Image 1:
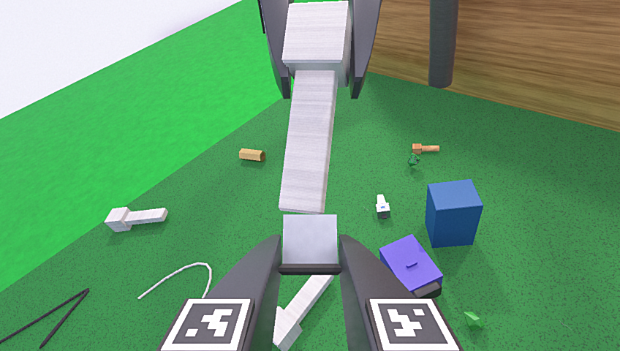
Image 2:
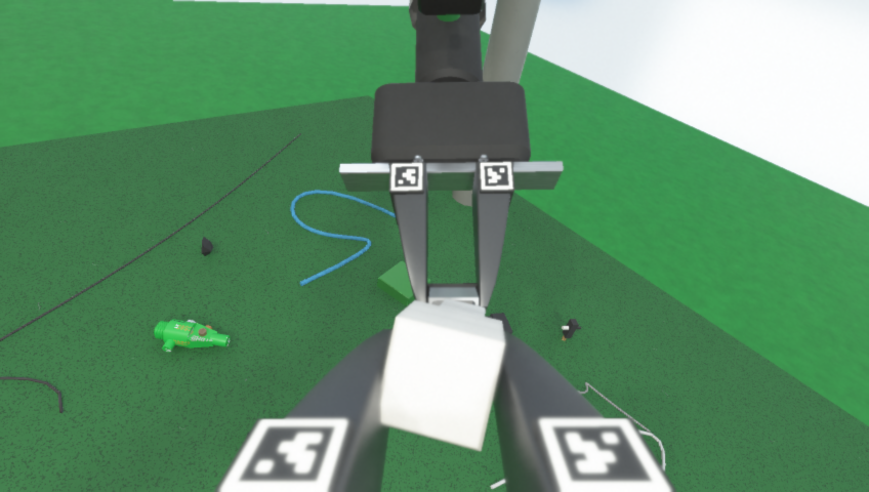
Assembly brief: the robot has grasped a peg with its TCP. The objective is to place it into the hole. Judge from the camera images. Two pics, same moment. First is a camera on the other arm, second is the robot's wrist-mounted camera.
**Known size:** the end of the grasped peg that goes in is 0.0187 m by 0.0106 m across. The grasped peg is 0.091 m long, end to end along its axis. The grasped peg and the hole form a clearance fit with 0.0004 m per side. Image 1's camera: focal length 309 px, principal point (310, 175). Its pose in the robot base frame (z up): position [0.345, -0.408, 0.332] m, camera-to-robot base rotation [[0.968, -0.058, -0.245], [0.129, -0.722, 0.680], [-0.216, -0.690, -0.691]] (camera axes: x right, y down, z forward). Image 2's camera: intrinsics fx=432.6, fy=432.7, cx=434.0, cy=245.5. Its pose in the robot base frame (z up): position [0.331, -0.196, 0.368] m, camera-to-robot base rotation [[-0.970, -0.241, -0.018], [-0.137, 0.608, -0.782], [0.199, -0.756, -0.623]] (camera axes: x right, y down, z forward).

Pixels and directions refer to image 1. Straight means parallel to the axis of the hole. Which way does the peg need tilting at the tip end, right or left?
Right

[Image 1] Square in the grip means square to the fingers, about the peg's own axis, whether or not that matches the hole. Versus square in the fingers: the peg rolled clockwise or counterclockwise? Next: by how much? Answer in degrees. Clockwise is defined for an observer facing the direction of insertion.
13° clockwise

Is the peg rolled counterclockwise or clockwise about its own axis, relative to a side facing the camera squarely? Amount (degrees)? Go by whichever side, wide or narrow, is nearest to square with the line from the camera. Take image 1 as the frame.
14° clockwise

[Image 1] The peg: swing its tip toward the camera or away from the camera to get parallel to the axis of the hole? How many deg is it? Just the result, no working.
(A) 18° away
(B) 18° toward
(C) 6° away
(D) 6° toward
D

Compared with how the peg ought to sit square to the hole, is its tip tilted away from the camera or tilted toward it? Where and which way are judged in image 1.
Away from the camera

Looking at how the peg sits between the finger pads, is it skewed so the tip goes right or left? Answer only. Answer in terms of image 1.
Left

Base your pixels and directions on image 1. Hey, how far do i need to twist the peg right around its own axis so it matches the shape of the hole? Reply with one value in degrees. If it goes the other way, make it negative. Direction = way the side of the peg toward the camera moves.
12

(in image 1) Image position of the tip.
(301, 212)

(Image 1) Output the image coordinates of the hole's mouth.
(310, 216)

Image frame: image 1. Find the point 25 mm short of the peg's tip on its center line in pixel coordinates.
(307, 156)

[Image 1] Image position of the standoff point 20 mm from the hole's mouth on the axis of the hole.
(310, 171)

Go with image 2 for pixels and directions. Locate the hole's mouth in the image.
(453, 312)

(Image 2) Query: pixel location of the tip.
(462, 314)

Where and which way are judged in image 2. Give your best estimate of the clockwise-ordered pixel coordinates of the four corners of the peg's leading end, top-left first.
(446, 300), (482, 309), (478, 327), (442, 318)

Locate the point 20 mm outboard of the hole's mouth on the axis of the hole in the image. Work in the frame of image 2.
(455, 327)

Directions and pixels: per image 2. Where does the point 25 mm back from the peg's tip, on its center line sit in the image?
(458, 325)

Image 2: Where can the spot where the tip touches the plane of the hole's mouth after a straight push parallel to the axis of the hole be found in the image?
(462, 313)

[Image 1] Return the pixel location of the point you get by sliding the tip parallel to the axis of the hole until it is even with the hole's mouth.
(301, 216)
